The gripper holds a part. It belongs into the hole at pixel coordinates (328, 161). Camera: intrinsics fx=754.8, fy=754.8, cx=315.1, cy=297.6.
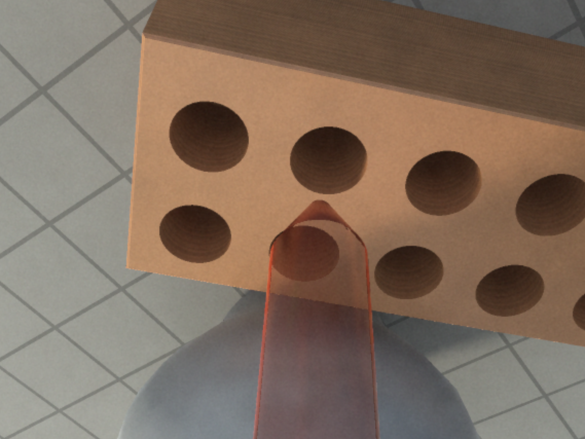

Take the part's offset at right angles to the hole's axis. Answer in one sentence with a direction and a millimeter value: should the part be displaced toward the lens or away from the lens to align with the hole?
It should be displaced 12 mm away from the lens.
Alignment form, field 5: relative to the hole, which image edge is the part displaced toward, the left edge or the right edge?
Left edge
